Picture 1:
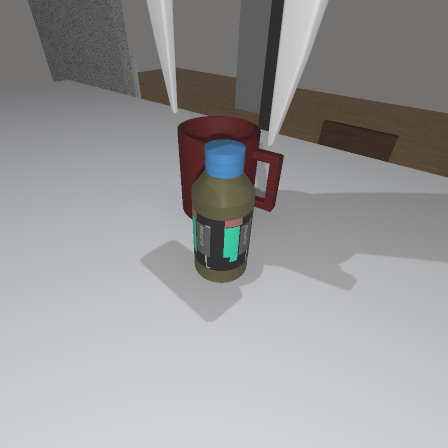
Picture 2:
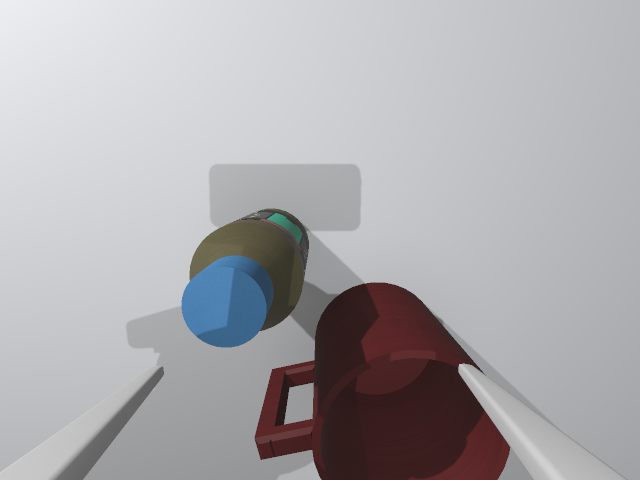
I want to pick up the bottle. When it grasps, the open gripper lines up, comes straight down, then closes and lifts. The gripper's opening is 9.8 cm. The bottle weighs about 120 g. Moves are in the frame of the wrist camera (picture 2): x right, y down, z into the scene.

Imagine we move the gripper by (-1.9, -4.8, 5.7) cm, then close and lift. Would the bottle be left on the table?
Yes

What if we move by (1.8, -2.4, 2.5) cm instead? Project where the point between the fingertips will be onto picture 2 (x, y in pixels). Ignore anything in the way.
(358, 287)

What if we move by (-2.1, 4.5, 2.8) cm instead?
(262, 452)

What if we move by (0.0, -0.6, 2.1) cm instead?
(312, 333)

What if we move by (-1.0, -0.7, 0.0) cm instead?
(281, 348)
